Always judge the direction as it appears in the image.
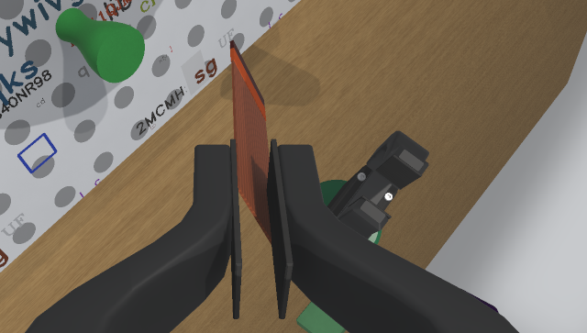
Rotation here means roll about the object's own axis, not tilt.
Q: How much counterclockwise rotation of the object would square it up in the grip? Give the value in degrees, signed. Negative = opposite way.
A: -25.5
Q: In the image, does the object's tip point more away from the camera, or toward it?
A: Away
